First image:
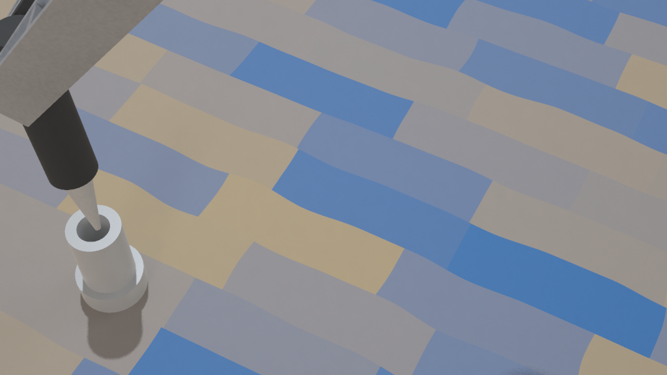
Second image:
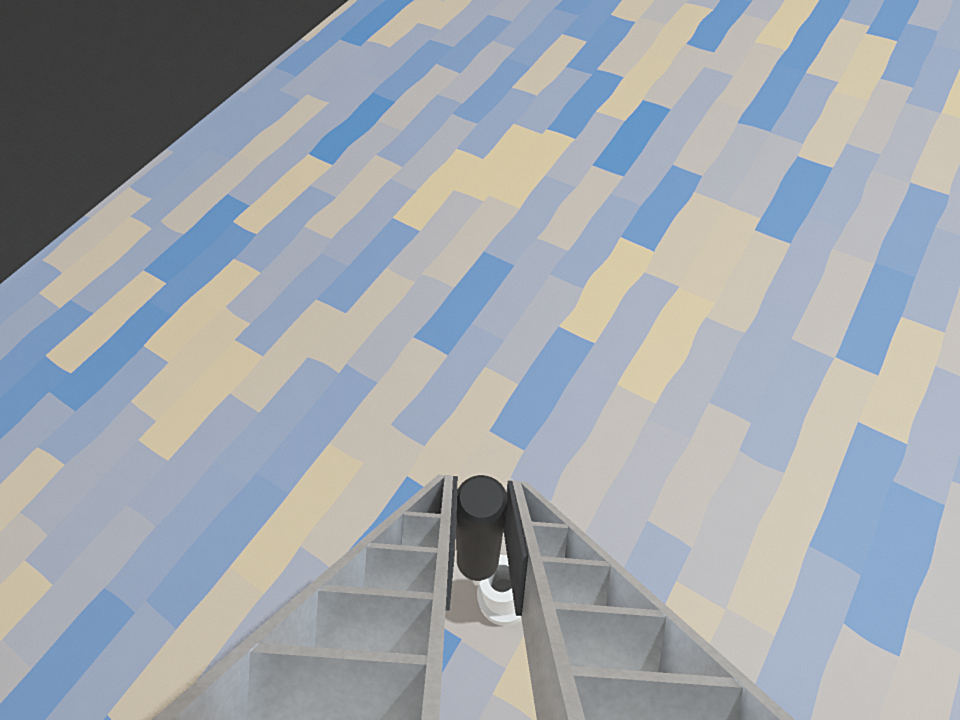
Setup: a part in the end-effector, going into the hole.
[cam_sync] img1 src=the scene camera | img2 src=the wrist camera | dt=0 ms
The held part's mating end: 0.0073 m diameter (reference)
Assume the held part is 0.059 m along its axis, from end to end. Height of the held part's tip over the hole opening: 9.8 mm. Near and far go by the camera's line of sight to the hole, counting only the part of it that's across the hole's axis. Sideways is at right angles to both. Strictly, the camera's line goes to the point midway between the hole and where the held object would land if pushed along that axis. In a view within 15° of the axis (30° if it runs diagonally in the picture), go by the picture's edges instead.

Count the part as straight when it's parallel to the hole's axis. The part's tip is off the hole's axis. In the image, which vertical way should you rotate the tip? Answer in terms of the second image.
Up
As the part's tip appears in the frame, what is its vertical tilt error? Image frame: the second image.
Tip tilted down
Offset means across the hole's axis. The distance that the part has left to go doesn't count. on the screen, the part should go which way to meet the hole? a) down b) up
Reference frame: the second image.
b
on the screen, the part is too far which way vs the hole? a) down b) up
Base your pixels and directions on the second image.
a
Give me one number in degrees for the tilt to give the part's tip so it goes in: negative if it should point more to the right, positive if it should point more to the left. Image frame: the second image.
-5°
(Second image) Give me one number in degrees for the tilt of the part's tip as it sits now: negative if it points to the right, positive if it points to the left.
+5°
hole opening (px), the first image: [93, 227]
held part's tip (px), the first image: [97, 227]
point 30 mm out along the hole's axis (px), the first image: [64, 151]
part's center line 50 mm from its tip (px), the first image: [27, 65]
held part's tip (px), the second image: [476, 582]
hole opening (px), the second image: [501, 578]
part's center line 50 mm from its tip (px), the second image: [480, 513]
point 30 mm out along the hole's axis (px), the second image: [497, 550]
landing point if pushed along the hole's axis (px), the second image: [478, 590]
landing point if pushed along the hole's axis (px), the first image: [106, 250]
